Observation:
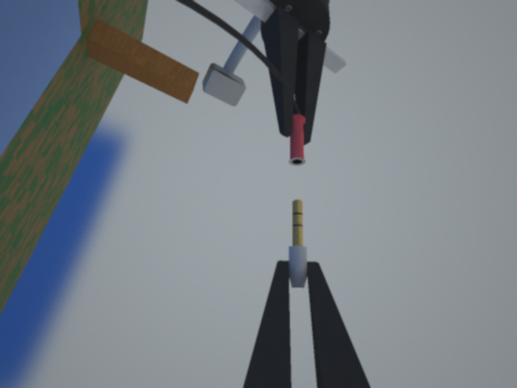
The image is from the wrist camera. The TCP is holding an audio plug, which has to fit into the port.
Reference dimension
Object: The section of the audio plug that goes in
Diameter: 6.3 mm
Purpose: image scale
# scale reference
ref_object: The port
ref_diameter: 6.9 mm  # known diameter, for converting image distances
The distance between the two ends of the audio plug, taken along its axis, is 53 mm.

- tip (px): [297, 200]
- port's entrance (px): [297, 161]
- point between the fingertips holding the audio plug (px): [297, 263]
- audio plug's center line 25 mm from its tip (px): [297, 239]
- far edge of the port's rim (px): [297, 164]
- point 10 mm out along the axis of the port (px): [297, 175]
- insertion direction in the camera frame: [0.04, -0.93, 0.35]
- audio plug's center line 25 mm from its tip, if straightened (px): [297, 239]
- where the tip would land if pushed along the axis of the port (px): [297, 161]
